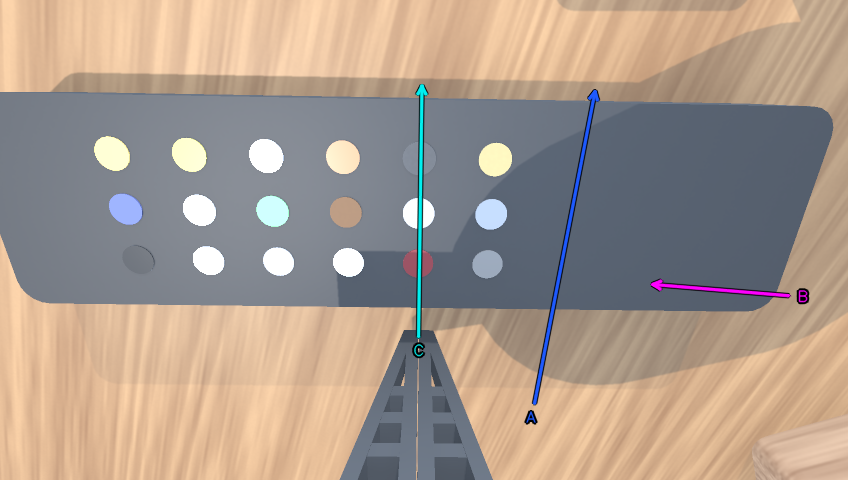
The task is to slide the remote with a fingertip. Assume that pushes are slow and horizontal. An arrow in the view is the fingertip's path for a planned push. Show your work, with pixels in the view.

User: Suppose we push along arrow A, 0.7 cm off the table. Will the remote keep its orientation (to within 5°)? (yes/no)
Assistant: Center of mass: (402, 201)
Path: (534, 403) to (595, 91)
Looking along the push, its line passes 4.3 cm right of the center of mass.
Pushing on the right turns it counterclockwise.
Answer: no
